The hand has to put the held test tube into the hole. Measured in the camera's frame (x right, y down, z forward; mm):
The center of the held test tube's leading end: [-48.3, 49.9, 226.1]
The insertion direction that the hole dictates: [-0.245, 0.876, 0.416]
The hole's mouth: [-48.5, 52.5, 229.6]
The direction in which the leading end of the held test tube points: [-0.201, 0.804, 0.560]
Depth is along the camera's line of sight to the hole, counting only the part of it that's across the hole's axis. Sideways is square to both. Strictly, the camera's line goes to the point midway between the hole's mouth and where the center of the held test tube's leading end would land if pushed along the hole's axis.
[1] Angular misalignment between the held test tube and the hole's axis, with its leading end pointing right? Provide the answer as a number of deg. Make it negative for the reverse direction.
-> 3

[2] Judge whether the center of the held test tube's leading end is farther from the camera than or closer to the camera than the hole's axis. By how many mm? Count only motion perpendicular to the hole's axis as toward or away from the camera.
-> closer, 2.1 mm

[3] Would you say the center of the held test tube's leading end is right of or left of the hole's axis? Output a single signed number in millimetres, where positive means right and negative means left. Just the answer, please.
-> -0.8

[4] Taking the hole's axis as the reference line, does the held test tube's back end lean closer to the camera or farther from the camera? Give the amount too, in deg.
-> closer, 9°
